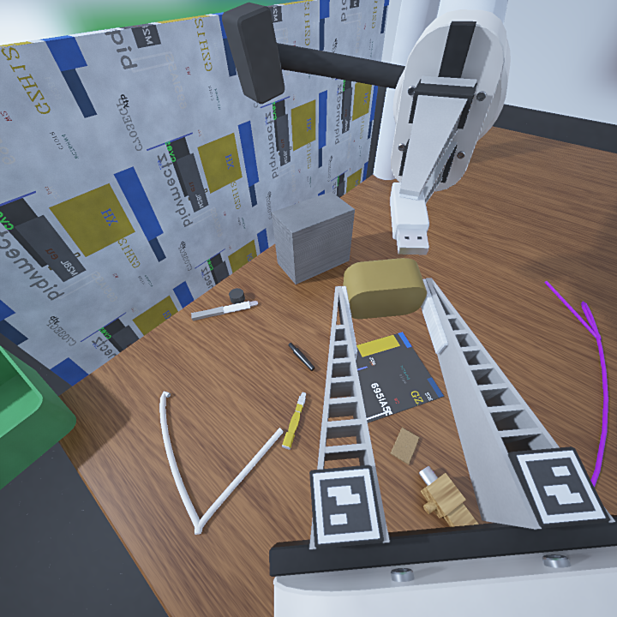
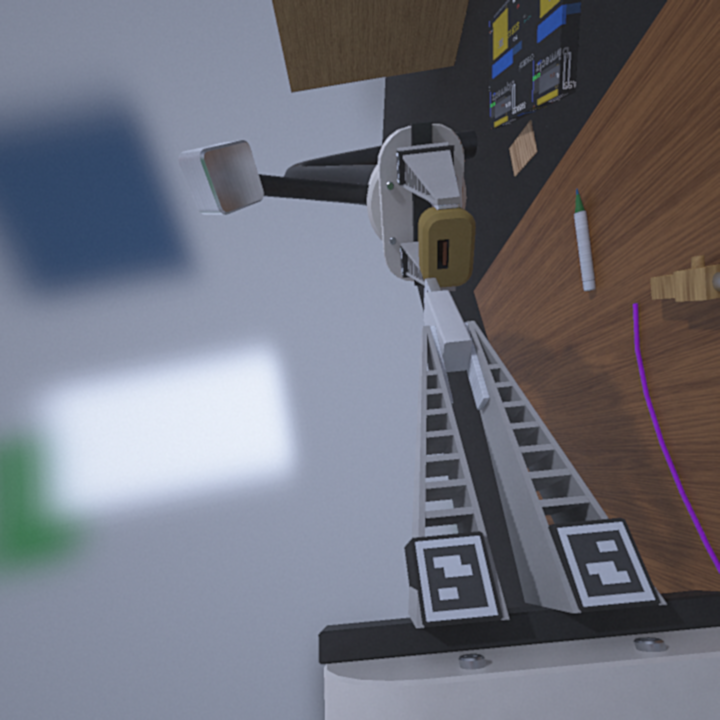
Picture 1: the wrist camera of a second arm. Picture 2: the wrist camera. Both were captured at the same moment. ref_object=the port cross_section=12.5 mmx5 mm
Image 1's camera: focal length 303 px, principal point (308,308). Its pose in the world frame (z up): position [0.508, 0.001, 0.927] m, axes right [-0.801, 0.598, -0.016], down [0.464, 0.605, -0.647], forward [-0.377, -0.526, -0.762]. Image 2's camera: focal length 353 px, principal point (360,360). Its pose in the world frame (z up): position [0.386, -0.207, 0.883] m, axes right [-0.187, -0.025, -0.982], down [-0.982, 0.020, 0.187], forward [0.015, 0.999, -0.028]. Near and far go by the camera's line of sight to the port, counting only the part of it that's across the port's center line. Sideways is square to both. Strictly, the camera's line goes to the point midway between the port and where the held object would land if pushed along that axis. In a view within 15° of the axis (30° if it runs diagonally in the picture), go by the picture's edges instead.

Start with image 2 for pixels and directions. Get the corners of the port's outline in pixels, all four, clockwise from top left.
(437,239), (449,238), (448,268), (436,269)
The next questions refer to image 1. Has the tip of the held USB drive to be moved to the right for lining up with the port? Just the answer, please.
no
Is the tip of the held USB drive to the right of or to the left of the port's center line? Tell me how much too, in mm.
15.2 mm right
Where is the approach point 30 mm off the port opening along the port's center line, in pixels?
(367,221)
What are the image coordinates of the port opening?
(380,269)
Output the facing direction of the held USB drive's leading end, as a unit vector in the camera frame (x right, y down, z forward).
[-0.11, 0.81, -0.58]
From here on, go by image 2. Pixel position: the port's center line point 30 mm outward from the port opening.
(458,278)
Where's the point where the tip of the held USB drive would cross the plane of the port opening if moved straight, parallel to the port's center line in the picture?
(428,287)
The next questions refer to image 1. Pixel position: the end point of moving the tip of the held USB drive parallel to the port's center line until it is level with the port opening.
(415,257)
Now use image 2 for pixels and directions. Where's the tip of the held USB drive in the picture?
(429,290)
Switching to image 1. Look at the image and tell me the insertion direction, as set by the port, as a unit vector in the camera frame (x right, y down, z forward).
[0.08, 0.85, -0.53]
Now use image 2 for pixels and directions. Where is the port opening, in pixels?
(442,254)
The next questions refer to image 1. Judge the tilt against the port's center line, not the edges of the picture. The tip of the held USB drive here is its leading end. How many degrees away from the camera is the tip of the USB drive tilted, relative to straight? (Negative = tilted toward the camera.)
-7°
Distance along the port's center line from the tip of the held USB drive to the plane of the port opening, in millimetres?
3.4 mm
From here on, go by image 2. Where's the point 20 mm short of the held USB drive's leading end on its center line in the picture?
(440,317)
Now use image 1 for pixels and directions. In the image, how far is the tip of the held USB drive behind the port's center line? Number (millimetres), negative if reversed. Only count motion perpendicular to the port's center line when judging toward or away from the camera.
-0.5
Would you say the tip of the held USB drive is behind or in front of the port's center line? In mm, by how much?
0.5 mm in front
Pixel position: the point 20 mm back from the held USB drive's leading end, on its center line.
(409,220)
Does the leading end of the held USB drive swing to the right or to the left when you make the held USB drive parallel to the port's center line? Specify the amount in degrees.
8° right
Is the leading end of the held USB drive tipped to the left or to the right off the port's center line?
left
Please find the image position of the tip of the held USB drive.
(413,251)
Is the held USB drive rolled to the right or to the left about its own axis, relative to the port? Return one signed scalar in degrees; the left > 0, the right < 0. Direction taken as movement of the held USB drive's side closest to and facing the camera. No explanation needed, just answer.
+1
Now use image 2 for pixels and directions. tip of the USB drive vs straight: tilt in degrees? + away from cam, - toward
-11°
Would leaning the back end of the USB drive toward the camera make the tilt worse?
No
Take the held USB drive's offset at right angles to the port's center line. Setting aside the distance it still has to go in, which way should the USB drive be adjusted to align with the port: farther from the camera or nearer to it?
Nearer
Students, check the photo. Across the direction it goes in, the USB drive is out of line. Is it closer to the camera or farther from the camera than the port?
Farther
